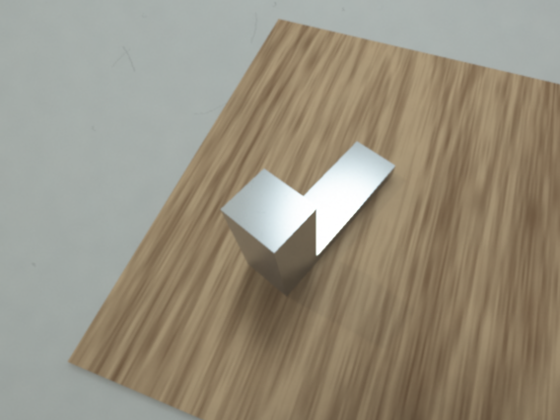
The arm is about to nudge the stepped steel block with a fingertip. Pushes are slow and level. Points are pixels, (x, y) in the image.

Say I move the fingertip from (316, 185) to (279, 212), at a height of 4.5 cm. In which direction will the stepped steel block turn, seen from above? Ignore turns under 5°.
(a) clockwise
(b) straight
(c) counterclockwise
b
